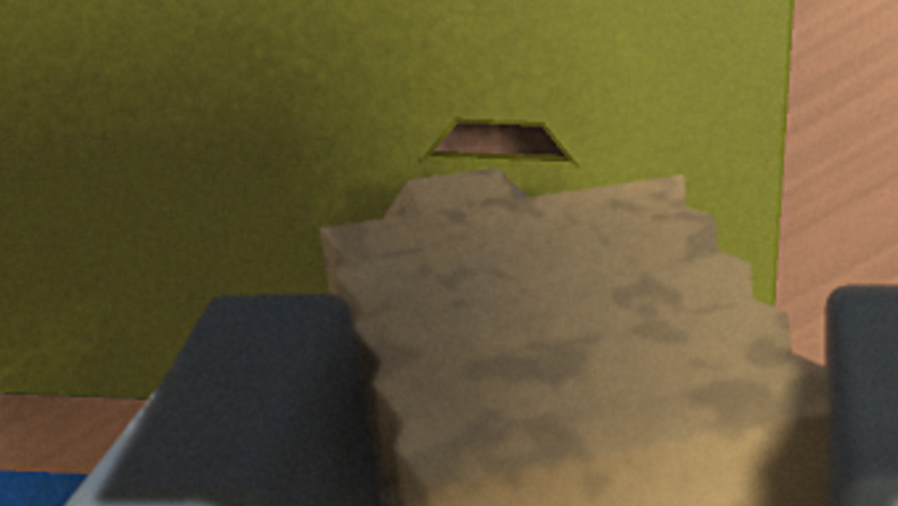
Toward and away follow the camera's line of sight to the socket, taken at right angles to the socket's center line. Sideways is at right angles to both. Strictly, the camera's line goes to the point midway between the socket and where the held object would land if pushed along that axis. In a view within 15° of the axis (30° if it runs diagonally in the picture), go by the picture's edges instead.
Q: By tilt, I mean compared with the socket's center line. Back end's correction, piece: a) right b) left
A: b

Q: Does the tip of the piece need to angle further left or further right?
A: Further right

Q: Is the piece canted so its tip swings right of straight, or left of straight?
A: Left

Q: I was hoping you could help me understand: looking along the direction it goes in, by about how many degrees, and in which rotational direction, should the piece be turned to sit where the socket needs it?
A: 4° clockwise

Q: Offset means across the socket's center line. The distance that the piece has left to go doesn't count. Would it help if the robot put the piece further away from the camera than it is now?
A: Yes

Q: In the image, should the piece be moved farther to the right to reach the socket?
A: Yes
